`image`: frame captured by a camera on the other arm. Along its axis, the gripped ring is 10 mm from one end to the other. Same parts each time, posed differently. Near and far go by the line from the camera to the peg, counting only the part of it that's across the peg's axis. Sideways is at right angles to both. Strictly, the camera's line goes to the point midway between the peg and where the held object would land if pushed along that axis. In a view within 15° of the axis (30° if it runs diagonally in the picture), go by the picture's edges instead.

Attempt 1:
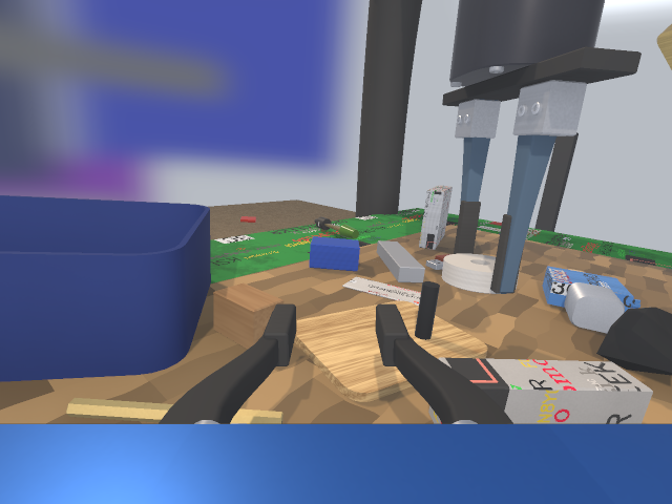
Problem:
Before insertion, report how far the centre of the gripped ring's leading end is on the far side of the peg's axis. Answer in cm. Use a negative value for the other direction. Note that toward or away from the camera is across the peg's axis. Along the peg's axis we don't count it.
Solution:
1.0

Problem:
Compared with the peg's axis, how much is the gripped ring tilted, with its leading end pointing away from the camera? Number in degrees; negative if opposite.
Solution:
-1

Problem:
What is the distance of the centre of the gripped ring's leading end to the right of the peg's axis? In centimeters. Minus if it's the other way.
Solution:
2.1

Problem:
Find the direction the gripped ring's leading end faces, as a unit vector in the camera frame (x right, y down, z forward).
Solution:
[-0.04, 0.97, 0.24]

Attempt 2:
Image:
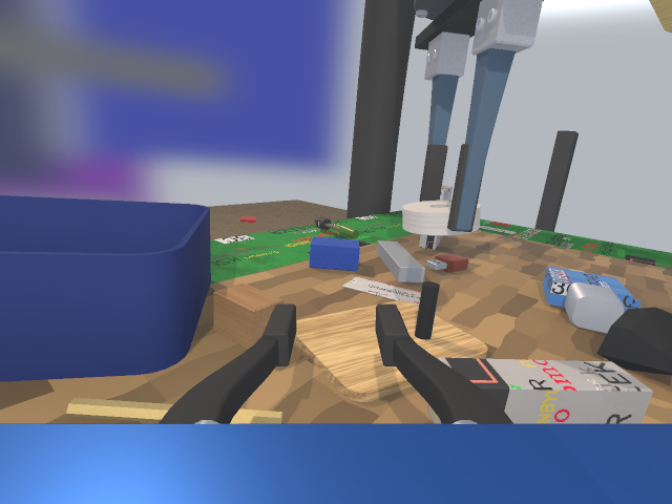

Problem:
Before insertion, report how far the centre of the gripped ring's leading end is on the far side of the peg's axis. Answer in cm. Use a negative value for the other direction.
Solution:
0.0

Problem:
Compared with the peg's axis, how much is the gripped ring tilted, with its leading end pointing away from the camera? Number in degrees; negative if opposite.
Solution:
3

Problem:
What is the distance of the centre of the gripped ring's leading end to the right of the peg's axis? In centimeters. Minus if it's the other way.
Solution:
0.0

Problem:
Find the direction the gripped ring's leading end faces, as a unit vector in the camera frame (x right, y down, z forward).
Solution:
[0.06, 0.96, 0.28]

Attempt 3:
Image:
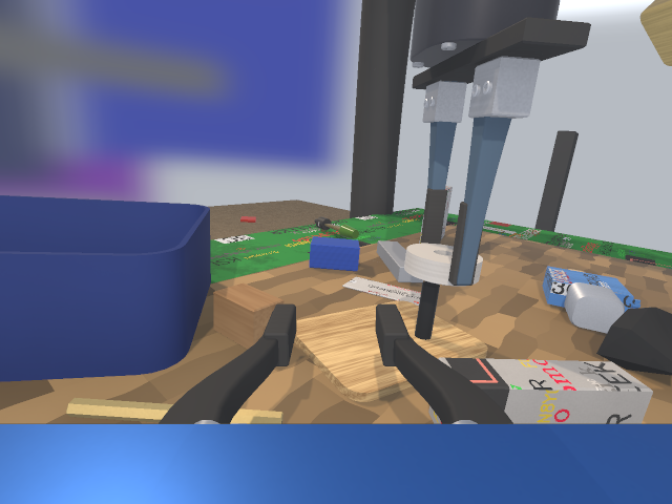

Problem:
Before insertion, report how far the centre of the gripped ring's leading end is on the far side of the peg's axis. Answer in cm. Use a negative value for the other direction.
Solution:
-0.3

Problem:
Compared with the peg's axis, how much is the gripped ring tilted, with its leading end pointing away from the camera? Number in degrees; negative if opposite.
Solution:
0

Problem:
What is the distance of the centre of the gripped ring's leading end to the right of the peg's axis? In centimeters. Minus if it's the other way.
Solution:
0.3

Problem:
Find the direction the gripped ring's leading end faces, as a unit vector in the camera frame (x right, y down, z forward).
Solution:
[-0.08, 0.96, 0.27]

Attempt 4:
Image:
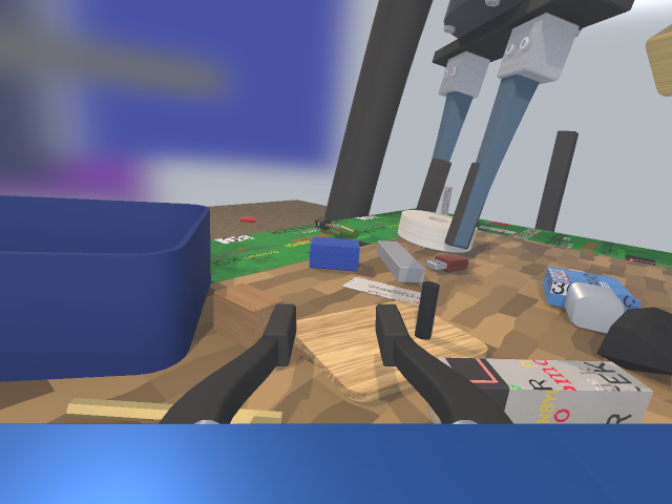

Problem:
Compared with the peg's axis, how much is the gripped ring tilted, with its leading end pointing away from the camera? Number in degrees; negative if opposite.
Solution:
1

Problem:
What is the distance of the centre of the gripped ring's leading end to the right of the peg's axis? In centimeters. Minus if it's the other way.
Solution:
-0.2

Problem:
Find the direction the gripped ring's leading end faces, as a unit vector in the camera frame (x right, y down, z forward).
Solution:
[-0.16, 0.94, 0.32]

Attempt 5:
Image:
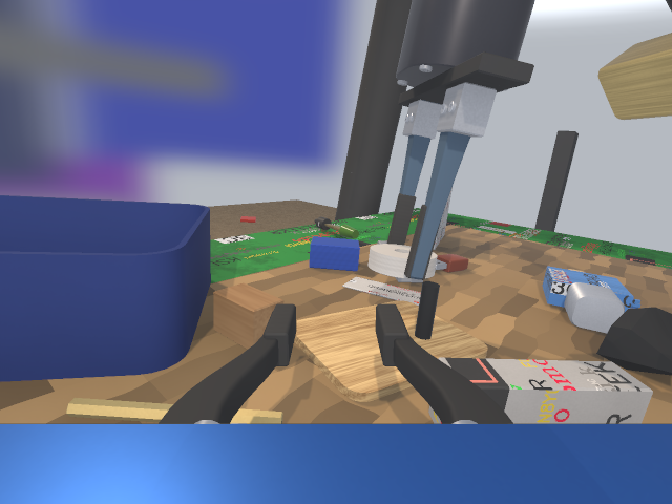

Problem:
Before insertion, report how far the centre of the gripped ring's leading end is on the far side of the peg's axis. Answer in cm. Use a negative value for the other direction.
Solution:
1.0

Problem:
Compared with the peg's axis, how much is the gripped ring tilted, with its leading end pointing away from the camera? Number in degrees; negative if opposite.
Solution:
-3

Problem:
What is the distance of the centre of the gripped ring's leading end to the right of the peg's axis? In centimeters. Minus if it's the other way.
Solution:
-1.6

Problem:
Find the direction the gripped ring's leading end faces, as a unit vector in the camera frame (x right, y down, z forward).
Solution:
[-0.09, 0.97, 0.22]

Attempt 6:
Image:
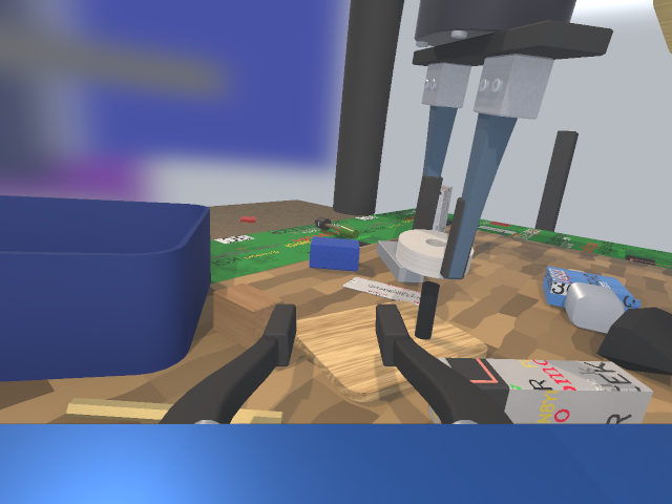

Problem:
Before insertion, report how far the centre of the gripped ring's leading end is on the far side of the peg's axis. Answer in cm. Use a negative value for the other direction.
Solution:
-0.1

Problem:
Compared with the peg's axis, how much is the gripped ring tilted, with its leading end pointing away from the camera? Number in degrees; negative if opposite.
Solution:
8

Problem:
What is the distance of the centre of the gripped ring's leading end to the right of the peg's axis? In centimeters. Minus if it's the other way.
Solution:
-0.2

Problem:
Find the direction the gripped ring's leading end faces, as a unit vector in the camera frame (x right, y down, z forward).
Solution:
[-0.09, 0.91, 0.41]

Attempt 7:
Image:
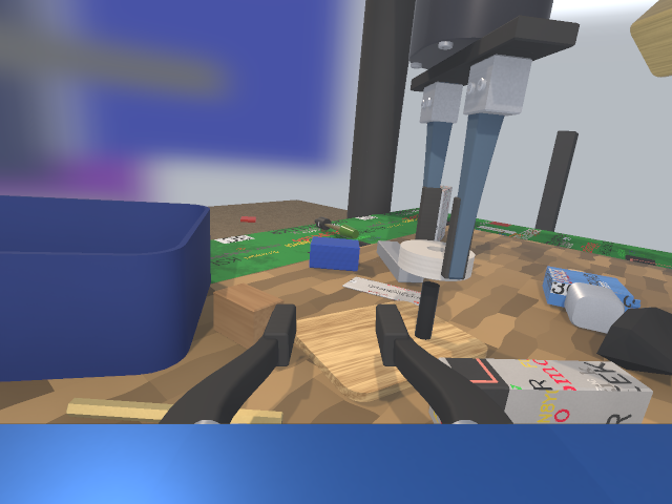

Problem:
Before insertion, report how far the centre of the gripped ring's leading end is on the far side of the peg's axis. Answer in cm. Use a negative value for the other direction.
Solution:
0.0

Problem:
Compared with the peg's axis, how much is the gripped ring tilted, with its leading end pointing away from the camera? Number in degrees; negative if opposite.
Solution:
0

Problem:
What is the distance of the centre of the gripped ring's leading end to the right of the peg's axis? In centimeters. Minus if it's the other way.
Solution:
0.0

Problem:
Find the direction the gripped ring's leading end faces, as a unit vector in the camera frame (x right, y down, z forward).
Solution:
[-0.08, 0.96, 0.27]
